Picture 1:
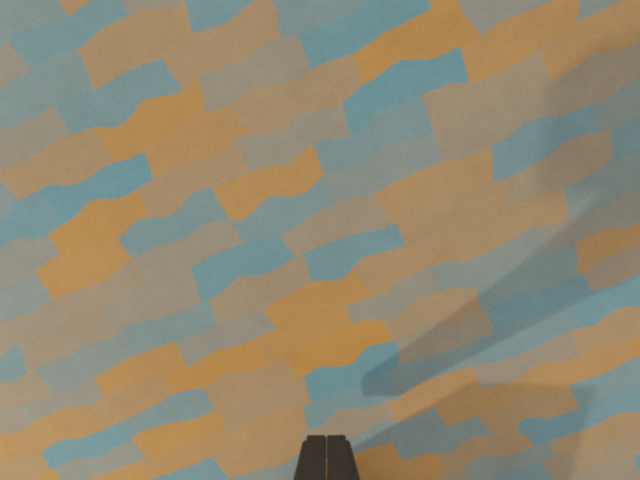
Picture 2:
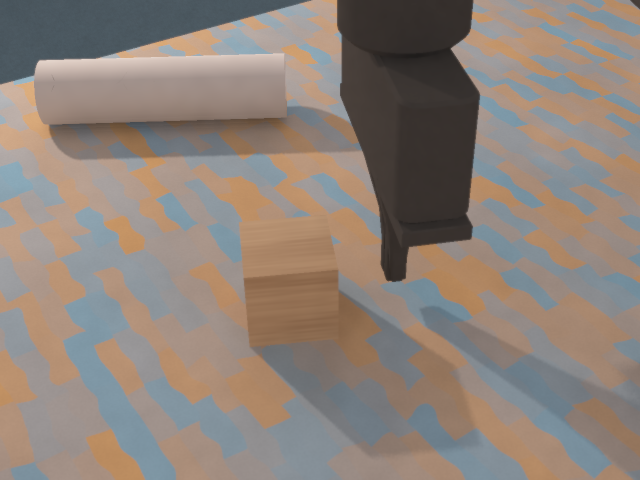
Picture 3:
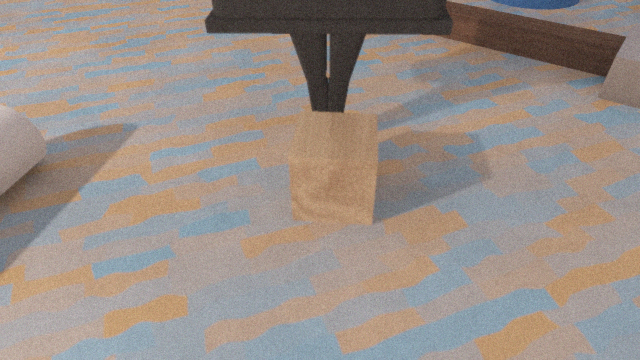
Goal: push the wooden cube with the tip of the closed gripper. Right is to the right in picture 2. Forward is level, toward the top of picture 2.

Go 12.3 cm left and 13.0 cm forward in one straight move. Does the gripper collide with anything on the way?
Yes
